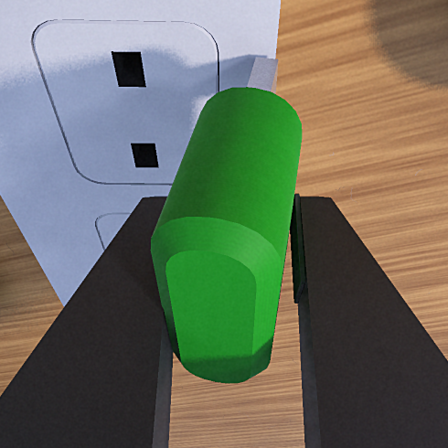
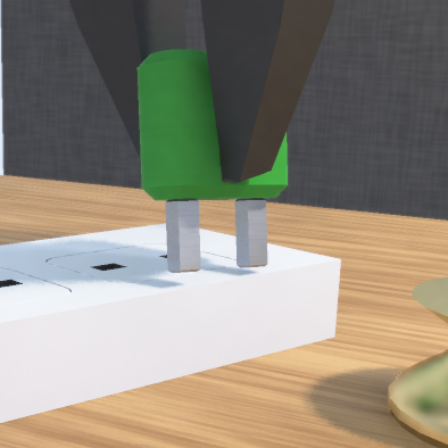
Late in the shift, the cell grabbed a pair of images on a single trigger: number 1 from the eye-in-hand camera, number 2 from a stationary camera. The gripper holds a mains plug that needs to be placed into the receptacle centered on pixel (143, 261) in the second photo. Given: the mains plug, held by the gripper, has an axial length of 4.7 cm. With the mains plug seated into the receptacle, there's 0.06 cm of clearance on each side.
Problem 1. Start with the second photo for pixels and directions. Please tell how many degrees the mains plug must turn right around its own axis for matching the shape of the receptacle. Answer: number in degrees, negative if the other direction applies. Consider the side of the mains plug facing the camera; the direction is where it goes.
-1

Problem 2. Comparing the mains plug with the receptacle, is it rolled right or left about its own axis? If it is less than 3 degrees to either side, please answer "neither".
neither

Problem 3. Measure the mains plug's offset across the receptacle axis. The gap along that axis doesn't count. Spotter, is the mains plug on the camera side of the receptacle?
Yes

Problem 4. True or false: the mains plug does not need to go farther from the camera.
False

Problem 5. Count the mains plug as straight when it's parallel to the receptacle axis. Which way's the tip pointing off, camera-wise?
Toward the camera.

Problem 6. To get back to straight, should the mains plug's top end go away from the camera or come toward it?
Toward
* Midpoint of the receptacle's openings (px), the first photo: x=137, y=116
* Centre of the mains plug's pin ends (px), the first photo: x=263, y=122
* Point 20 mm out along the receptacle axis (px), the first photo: x=124, y=191
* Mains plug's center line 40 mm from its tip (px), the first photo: x=223, y=287
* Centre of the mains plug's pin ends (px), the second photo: x=219, y=269
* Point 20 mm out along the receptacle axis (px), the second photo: x=145, y=179
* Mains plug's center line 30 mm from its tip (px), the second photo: x=215, y=135
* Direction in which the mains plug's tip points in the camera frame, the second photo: [0.04, 0.99, 0.10]
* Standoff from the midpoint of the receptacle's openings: 2 mm
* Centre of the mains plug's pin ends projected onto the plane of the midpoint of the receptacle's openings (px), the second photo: x=218, y=280
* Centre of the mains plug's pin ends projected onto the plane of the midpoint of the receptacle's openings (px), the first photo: x=263, y=114

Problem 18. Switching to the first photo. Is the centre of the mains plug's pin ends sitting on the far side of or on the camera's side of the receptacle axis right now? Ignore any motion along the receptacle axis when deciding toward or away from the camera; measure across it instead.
Camera's side

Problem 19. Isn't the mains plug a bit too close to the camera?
Yes

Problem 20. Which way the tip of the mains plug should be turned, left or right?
It should be turned to the left.

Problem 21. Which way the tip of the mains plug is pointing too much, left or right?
It points too much to the right.
